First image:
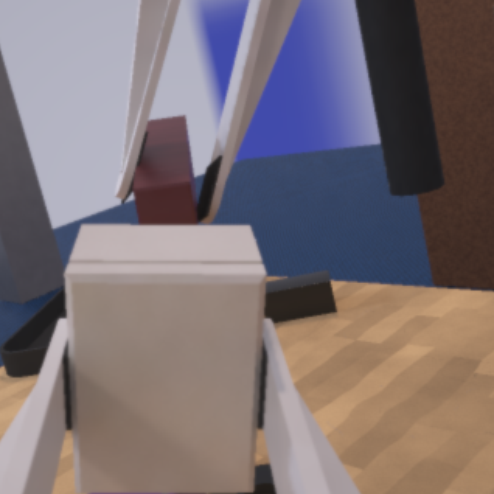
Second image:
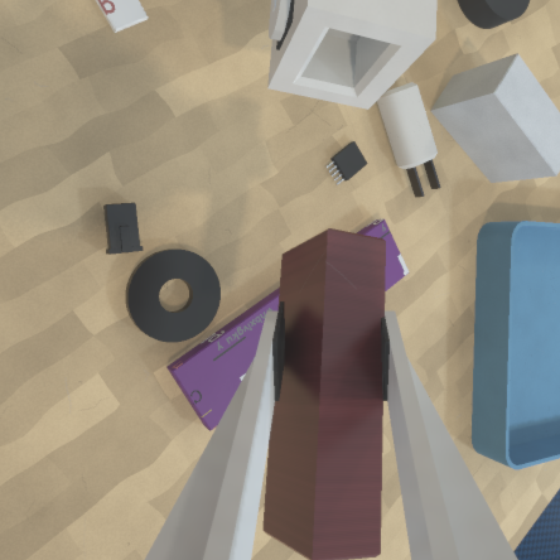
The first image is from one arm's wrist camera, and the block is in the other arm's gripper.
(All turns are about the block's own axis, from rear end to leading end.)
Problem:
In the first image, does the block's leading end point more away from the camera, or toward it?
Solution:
toward
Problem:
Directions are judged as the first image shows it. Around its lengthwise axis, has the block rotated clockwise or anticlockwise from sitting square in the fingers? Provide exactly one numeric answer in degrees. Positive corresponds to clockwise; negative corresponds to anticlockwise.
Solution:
-27.4
